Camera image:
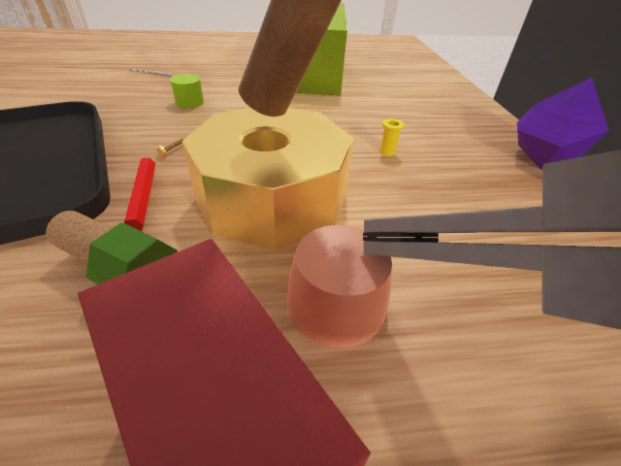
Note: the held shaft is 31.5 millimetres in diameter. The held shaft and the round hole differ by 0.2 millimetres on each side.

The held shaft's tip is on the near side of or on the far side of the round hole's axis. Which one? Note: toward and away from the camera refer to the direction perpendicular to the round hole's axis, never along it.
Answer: near side

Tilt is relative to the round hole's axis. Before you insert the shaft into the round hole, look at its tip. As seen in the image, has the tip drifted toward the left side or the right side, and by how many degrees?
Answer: The left side, 24 degrees

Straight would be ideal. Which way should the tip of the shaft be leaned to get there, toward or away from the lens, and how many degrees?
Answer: Toward the lens, 8°

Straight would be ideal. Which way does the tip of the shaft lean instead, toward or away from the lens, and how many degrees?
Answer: Away from the lens, 8°

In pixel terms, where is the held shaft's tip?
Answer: (262, 102)

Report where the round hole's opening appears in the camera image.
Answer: (265, 138)

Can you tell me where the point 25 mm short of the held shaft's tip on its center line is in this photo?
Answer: (278, 64)

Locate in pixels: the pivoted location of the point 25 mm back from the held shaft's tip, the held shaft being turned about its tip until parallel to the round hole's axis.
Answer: (259, 58)

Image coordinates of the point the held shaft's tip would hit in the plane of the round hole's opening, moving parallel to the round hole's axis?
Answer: (264, 143)

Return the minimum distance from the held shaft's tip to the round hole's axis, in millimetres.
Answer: 7

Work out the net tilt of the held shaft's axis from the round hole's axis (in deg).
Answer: 25
